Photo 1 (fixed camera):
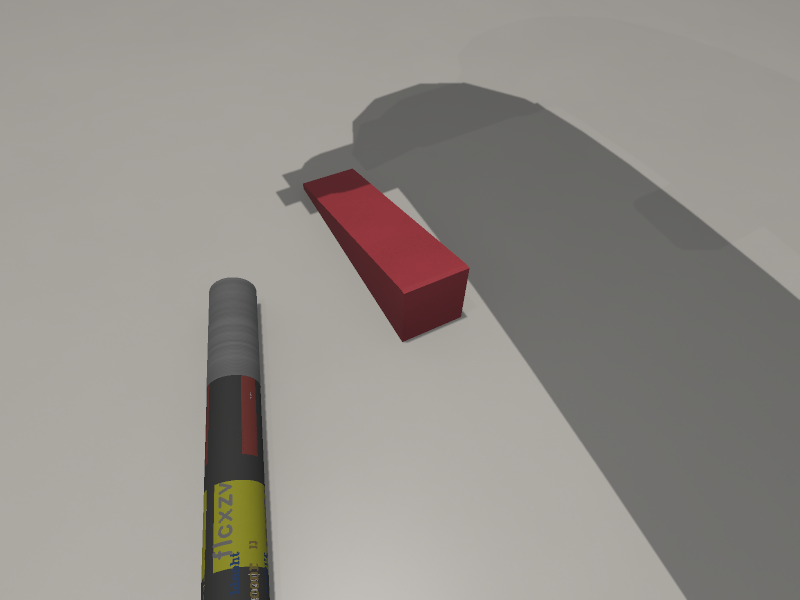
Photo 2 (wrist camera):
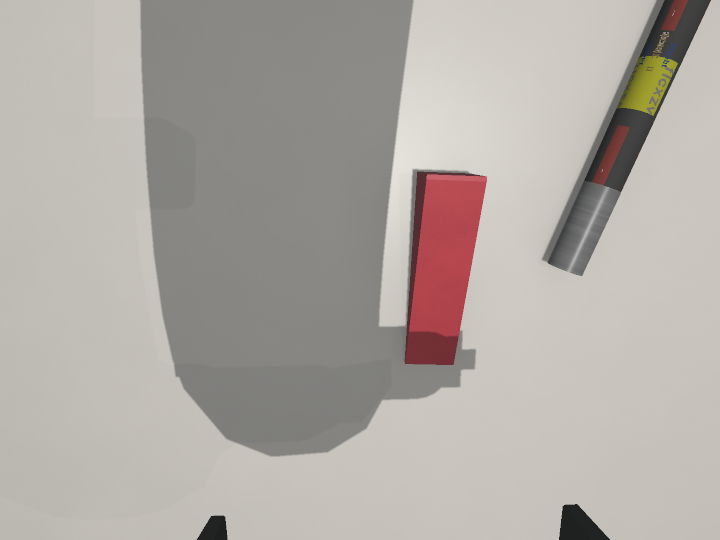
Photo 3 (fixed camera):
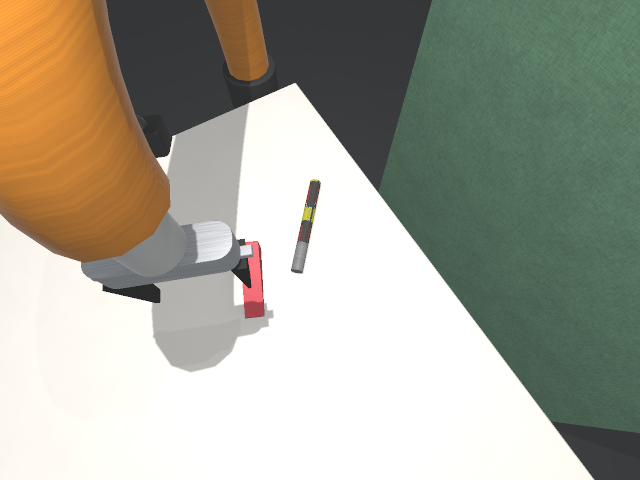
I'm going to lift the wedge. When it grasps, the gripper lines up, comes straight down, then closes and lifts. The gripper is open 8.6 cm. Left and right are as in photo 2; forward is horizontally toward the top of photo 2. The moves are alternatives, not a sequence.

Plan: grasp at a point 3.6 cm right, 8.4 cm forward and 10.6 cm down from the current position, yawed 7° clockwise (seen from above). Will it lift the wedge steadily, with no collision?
Yes.

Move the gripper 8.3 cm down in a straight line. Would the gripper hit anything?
No.

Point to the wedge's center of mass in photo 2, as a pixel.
(441, 250)

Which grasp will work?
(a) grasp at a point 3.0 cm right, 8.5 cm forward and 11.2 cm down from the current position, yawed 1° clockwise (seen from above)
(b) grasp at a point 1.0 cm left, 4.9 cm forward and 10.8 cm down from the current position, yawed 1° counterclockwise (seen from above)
(a)

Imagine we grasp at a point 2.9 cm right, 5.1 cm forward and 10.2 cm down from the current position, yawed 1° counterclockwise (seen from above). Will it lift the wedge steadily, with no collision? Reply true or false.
true

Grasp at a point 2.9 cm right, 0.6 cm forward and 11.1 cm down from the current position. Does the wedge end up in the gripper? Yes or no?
Yes

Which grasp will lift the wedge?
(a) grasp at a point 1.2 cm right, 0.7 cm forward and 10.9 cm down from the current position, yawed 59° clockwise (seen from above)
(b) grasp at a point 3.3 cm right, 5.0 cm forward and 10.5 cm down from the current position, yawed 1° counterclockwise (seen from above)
(b)

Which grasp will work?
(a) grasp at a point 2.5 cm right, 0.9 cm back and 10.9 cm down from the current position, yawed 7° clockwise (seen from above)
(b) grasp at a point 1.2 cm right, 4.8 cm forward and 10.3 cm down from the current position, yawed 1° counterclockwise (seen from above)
(b)
